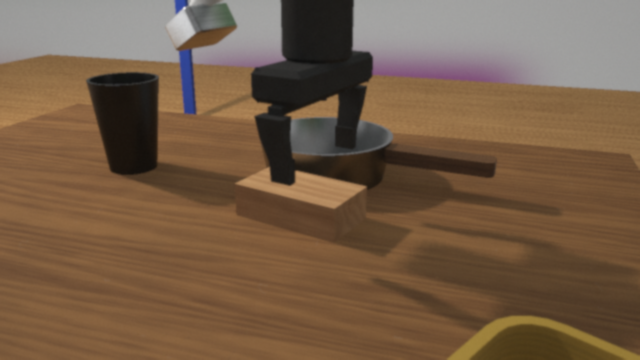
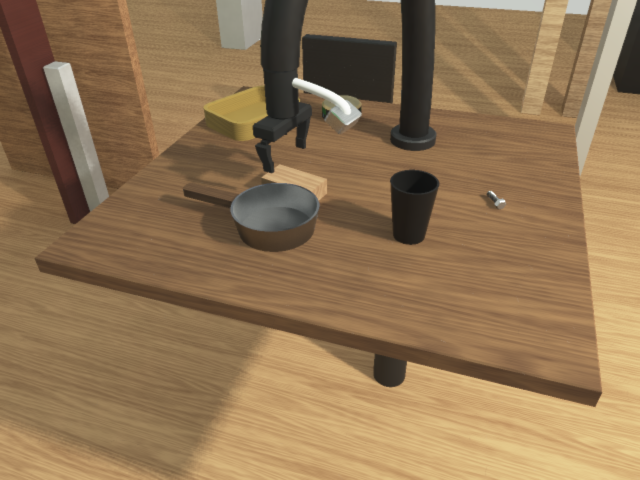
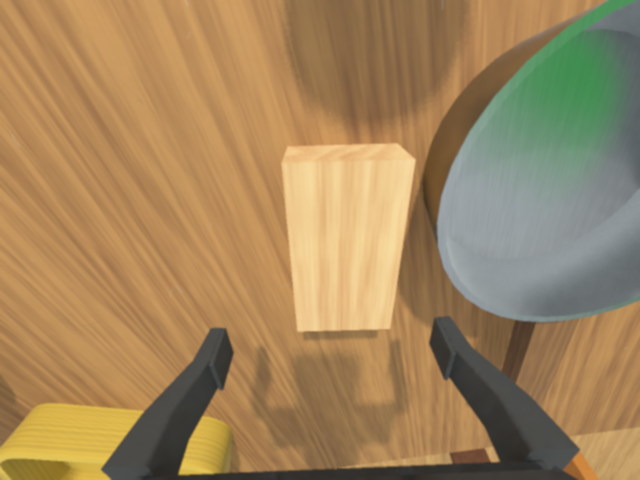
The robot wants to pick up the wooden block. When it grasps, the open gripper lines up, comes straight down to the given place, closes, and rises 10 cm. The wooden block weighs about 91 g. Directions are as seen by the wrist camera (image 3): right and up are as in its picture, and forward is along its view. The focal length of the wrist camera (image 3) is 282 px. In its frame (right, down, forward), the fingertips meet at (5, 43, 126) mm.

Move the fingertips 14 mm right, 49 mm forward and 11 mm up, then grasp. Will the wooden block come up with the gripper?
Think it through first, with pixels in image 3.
Open fingertips: (278, 294) and (423, 287)
Their height above the table: 8 mm
Way in: clear.
The fingers overlap it by 21 mm from their tips.
Width at the pads: 53 mm
Once gripped, the pads press on it head-on.
Weight: about 91 g
Center of mass: (343, 245), 38 mm horizontally from the middle of where it's gripped
The pads can hold that.
Answer: Yes.

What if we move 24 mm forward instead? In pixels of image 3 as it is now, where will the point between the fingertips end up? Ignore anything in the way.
(328, 320)

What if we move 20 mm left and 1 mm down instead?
(285, 337)

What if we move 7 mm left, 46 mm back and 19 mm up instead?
(313, 323)

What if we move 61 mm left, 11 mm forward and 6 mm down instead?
(204, 339)

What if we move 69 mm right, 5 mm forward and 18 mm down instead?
(476, 368)

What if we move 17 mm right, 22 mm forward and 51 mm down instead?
(361, 417)
